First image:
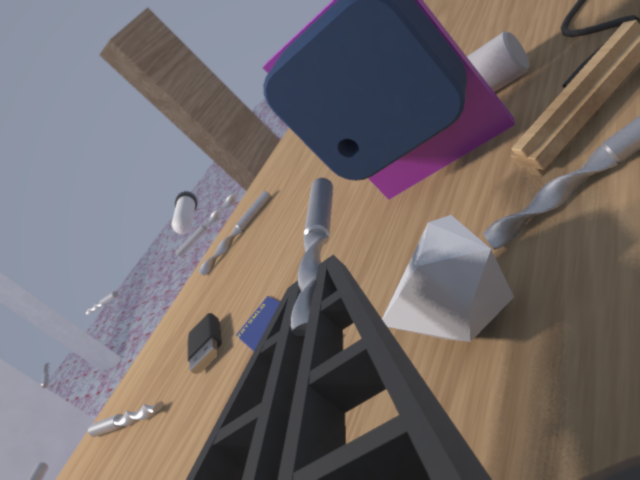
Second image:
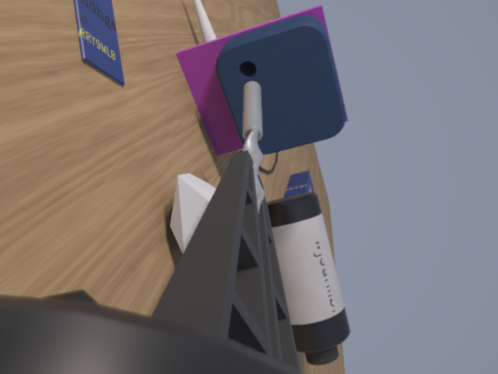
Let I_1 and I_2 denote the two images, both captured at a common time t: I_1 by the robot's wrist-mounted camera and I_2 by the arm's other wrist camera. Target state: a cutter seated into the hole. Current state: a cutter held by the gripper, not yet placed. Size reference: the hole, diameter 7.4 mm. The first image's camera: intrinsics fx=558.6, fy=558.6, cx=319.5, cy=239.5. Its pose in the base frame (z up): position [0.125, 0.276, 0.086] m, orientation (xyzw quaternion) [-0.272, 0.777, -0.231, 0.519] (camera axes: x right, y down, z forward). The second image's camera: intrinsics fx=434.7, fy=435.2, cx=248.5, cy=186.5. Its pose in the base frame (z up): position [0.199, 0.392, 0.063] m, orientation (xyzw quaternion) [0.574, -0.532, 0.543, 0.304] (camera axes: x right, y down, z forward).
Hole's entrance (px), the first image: (348, 148)
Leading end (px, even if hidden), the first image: (322, 186)
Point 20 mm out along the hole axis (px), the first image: (335, 182)
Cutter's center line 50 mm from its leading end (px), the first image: (310, 287)
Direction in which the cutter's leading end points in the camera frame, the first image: [0.06, -0.53, 0.85]
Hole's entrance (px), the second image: (247, 69)
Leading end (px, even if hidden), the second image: (252, 88)
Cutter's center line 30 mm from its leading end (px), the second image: (252, 137)
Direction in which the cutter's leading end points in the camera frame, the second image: [0.00, -0.70, 0.72]
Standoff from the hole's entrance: 27 mm
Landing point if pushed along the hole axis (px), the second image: (256, 67)
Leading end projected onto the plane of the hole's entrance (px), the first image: (340, 139)

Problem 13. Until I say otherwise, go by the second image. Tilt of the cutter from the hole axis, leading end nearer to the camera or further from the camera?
Nearer

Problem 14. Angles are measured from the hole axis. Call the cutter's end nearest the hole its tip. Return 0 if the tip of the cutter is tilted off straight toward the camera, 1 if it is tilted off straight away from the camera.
0

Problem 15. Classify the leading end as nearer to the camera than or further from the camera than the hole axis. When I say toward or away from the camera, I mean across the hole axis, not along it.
Nearer

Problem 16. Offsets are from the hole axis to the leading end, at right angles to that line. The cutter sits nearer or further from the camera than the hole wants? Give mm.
Nearer, 2 mm.

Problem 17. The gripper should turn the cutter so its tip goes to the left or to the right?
So the tip goes to the right.

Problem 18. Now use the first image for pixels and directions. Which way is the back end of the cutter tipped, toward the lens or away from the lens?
Toward the lens

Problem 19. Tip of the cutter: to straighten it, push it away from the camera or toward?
Toward

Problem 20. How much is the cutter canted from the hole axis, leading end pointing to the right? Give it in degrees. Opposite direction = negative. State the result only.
-7

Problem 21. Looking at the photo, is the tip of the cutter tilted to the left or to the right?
To the left.
